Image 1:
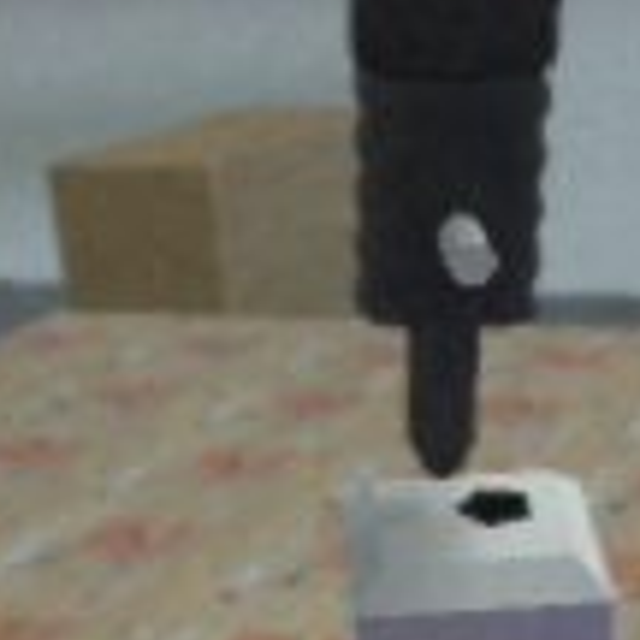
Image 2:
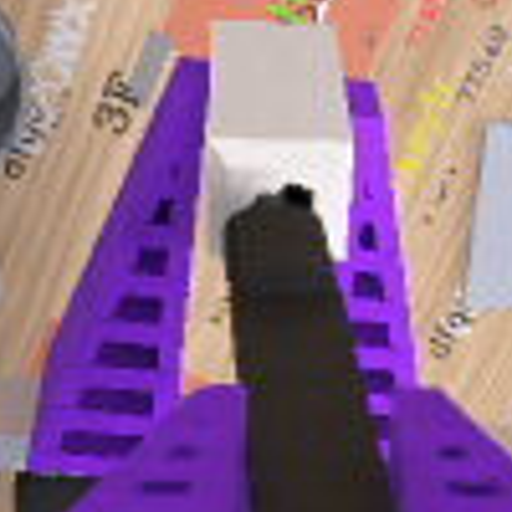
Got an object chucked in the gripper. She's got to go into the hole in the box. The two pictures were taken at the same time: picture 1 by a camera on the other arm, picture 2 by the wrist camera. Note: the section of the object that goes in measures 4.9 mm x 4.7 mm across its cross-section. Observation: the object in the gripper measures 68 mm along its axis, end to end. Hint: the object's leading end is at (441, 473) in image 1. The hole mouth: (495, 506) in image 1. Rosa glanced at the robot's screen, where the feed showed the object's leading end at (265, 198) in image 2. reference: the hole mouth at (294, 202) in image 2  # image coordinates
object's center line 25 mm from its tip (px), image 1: (451, 98)
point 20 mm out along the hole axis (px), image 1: (495, 225)
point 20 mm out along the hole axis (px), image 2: (301, 286)
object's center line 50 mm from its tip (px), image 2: (306, 426)
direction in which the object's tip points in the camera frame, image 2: [-0.10, -0.63, 0.77]
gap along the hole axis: 2 mm
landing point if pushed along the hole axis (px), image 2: (265, 190)
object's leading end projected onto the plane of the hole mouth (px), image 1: (441, 499)

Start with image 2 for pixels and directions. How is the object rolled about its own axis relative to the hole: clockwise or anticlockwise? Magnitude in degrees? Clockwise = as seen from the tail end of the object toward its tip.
Unclear from this view: probably between 24° clockwise and 9° anticlockwise. A closer look or another angle would help.

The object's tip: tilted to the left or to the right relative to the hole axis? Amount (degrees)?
left, 3°

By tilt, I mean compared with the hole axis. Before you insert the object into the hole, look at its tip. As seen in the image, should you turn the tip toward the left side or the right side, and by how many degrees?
The right side, 3 degrees

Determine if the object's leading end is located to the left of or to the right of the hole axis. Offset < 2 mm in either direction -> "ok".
left

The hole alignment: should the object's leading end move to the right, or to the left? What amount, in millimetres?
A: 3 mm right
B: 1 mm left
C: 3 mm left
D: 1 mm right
A

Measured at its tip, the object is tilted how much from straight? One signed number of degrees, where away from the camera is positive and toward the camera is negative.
+2°

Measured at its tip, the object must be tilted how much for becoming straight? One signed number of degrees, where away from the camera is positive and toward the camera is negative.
-2°

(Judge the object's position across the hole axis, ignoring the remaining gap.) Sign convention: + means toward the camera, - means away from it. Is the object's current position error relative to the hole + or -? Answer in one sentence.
The error is +.

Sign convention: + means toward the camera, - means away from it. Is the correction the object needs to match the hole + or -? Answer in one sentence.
The correction is -.

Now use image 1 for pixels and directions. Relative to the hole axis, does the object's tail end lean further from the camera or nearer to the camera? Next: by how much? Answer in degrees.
further, 3°

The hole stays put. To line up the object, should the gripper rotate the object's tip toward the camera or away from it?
Rotate the tip 3° away from the camera.
